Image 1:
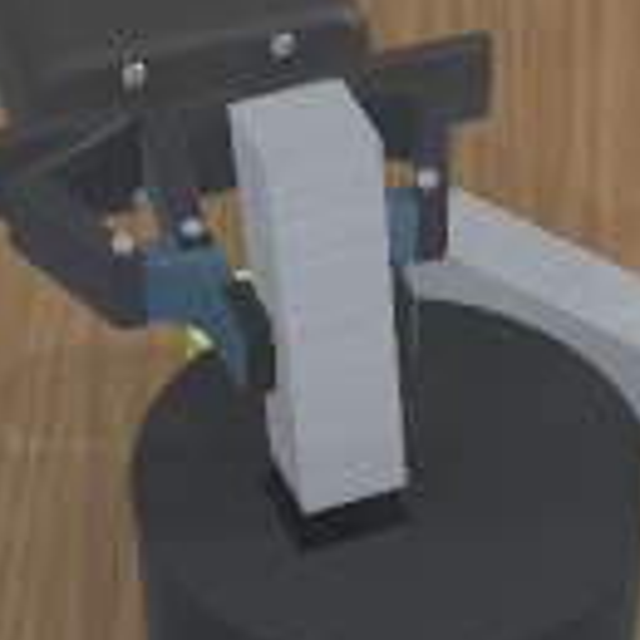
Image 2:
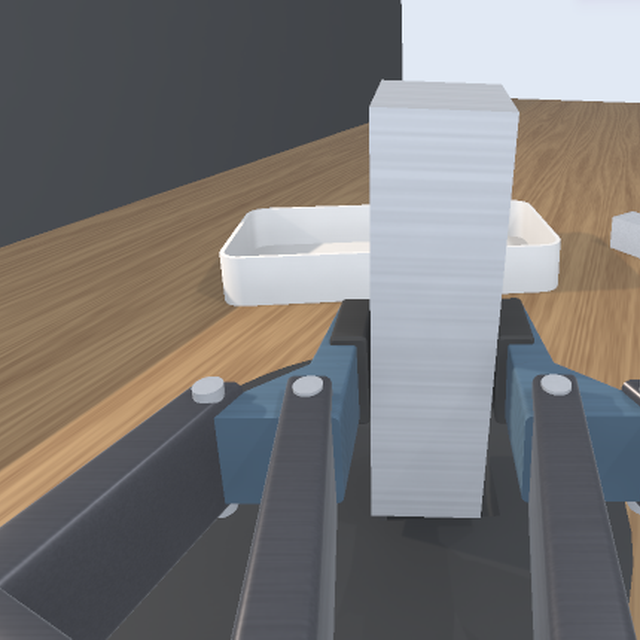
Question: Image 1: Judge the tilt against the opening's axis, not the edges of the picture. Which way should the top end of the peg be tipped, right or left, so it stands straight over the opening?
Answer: It should be tipped right.
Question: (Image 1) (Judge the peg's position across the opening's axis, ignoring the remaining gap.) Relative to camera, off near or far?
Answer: Far
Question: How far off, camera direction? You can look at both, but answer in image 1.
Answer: 4.9 mm too far from the camera.
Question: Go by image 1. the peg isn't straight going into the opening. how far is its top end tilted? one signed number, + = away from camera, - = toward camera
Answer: +4.4°
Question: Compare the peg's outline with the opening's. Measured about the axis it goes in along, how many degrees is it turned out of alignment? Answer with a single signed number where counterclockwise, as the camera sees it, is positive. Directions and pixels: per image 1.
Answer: -2.4 degrees
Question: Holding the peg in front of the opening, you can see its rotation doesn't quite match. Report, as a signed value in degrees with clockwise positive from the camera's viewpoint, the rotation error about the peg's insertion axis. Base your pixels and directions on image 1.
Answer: +2.4 degrees
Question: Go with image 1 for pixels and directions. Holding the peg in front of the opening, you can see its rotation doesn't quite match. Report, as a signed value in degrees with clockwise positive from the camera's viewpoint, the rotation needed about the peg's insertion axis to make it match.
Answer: -2.4 degrees
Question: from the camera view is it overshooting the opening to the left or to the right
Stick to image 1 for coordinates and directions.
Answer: to the right
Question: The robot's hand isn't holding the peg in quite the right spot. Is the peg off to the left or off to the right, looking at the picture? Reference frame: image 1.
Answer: It's off to the right.
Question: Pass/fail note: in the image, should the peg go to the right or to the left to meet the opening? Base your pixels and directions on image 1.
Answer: To the left
